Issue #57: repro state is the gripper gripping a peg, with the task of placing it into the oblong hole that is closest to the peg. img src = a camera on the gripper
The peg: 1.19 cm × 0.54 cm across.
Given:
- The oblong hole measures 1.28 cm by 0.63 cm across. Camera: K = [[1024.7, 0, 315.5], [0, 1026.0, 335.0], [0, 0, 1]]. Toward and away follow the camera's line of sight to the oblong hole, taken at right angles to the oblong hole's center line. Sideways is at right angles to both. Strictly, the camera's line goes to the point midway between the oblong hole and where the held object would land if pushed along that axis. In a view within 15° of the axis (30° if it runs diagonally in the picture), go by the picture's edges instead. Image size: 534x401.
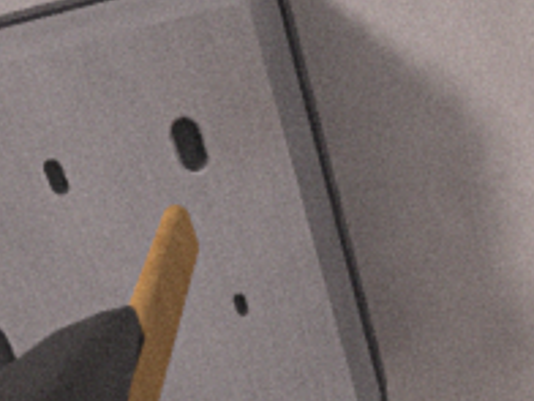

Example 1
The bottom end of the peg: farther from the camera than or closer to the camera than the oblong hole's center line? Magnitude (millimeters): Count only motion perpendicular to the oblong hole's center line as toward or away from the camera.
farther, 6 mm
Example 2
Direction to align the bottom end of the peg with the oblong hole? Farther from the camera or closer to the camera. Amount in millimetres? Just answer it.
closer, 6 mm
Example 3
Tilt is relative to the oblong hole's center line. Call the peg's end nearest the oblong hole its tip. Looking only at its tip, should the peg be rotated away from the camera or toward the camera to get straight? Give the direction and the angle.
Toward the camera, 4°
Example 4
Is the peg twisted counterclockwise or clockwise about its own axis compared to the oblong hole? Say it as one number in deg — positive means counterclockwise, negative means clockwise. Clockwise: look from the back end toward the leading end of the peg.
0
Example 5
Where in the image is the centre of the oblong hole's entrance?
(189, 146)
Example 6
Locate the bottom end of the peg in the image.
(181, 232)
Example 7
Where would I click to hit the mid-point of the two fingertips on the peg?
(144, 378)
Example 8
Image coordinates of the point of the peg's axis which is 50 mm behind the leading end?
(145, 346)
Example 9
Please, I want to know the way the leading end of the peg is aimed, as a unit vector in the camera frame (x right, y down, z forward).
[0.00, -0.45, 0.89]
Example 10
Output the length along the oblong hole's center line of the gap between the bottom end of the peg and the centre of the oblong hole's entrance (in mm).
30 mm
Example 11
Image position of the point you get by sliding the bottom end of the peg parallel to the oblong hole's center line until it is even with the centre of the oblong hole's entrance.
(201, 178)
